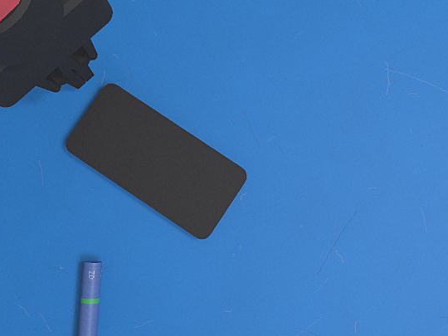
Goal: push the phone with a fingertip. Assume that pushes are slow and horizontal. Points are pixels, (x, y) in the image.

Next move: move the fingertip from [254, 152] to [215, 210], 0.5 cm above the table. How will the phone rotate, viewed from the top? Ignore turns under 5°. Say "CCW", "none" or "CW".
CW
